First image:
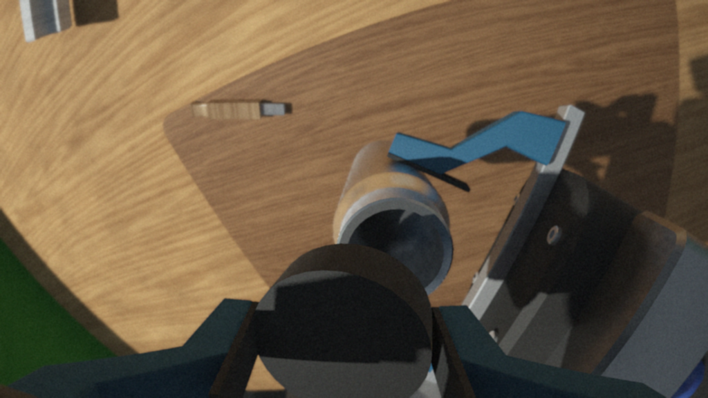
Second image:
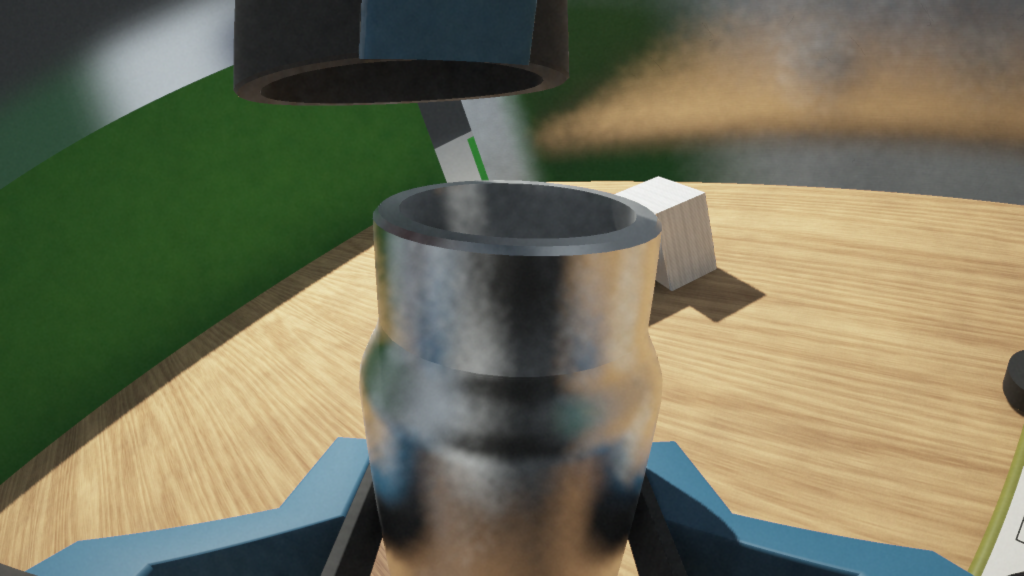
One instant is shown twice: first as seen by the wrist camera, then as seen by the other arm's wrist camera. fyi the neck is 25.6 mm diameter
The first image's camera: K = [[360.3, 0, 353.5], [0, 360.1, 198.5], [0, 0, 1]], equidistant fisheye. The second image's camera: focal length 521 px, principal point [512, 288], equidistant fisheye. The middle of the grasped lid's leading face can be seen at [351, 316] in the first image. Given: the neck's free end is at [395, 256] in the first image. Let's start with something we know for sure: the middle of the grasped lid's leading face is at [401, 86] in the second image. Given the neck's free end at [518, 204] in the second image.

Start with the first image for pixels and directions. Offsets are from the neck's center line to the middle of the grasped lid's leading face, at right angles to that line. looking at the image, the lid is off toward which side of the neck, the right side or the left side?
the left side
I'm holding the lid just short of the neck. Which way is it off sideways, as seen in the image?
Left.
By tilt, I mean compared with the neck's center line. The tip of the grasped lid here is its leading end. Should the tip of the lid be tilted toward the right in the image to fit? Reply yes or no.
no
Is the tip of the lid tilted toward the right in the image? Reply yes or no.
yes
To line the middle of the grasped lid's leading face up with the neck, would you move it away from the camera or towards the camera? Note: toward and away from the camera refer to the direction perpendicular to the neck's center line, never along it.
Towards
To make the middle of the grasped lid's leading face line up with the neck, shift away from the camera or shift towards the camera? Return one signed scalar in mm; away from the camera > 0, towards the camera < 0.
-8.7
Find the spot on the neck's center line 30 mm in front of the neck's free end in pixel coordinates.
[405, 341]
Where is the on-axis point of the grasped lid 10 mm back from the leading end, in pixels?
[339, 347]
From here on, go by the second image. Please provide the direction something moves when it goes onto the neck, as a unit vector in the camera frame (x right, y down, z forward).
[-0.04, 0.93, 0.37]
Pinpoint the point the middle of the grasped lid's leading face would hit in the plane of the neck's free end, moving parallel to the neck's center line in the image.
[402, 190]
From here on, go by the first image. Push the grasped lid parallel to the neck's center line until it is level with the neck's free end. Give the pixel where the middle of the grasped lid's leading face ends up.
[354, 291]
